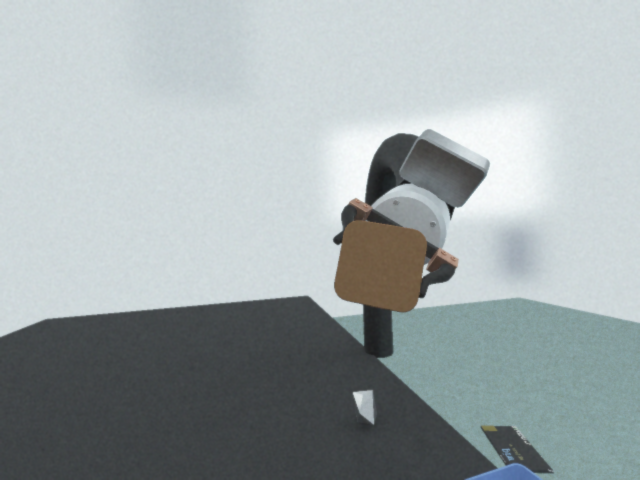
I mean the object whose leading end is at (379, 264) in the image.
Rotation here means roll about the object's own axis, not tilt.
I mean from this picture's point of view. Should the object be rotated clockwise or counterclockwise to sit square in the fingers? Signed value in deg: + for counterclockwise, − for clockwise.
-22.6
